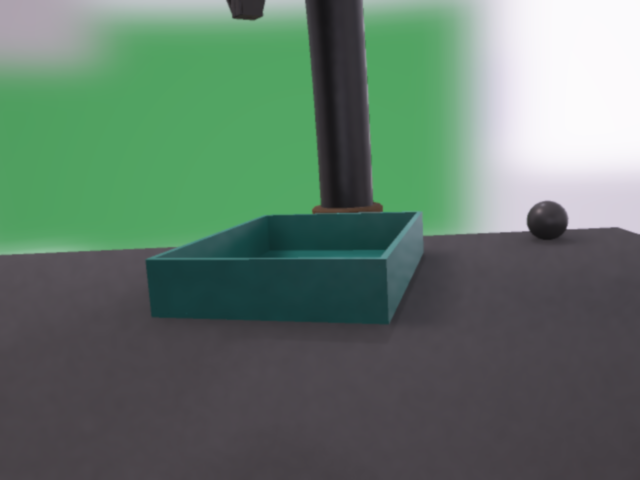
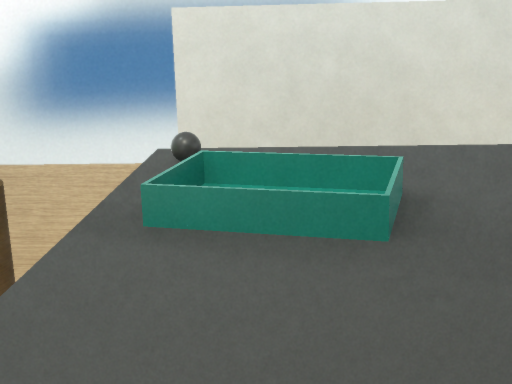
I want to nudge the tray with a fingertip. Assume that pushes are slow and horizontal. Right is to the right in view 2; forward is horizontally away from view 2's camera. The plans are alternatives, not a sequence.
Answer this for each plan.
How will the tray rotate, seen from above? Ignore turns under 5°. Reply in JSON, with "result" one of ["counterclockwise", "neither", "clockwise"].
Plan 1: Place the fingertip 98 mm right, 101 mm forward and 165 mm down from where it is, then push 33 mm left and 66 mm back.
{"result": "clockwise"}
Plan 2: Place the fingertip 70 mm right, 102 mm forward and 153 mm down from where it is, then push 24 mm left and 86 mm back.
{"result": "clockwise"}
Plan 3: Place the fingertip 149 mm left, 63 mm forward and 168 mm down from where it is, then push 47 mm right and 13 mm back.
{"result": "neither"}
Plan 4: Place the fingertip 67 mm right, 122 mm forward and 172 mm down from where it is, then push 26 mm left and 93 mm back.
{"result": "clockwise"}
